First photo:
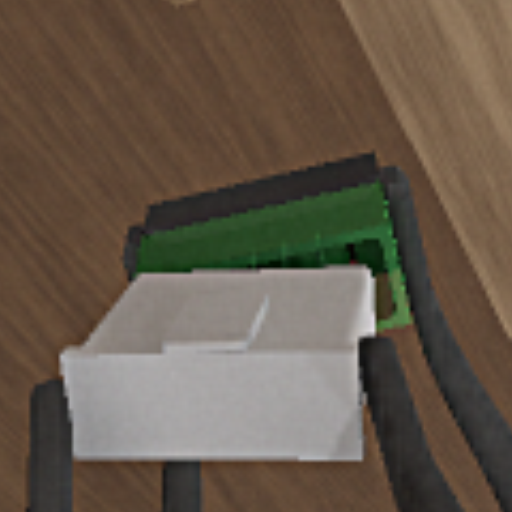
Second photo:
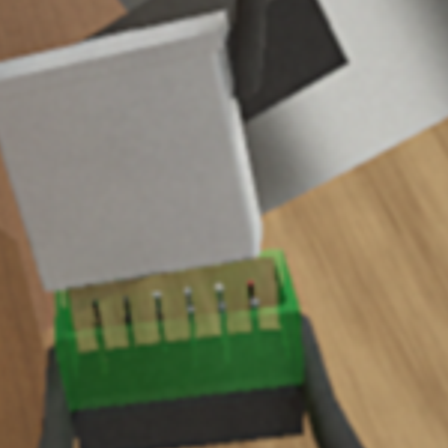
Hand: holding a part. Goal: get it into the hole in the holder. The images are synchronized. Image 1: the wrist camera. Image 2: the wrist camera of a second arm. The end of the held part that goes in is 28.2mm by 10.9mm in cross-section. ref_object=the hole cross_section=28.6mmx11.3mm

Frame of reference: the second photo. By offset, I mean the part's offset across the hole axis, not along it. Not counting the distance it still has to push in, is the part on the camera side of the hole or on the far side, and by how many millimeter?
On the far side, 2 mm.
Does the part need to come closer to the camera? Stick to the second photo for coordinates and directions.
Yes.
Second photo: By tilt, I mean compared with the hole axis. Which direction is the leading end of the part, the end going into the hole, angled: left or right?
right
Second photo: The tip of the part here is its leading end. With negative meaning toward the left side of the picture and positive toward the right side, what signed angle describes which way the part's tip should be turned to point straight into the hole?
-6°
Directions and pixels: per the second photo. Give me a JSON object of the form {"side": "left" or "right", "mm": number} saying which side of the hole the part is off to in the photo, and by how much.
{"side": "left", "mm": 2}
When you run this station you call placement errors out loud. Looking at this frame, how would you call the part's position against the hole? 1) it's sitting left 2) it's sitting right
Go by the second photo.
1
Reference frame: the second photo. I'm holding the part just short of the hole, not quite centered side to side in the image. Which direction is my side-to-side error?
Leftward.
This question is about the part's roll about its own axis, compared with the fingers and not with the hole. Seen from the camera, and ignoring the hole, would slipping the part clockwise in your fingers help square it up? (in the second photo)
No
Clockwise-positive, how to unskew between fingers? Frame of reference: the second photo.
-2°
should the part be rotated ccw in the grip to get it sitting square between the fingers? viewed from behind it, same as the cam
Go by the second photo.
yes
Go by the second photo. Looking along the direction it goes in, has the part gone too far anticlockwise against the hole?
No
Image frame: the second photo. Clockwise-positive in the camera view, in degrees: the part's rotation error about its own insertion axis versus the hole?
9°
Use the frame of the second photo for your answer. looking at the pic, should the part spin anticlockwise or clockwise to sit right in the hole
anticlockwise
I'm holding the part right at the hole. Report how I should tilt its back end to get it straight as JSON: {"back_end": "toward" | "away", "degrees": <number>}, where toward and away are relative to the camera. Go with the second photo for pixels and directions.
{"back_end": "toward", "degrees": 11}
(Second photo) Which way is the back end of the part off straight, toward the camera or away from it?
Away from the camera, by 11°.
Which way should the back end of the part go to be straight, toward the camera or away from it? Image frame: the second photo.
Toward the camera, by 11°.
